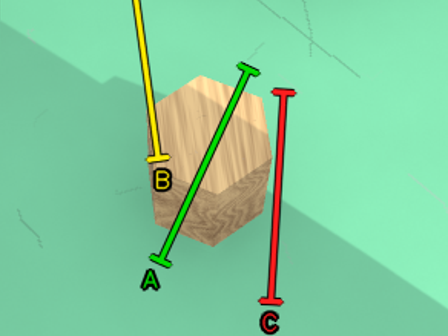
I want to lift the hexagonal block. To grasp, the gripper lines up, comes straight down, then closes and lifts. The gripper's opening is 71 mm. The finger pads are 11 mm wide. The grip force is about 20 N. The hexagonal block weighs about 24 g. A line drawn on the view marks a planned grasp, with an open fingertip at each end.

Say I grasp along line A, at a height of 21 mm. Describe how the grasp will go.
It's held firmly, and lifts cleanly.
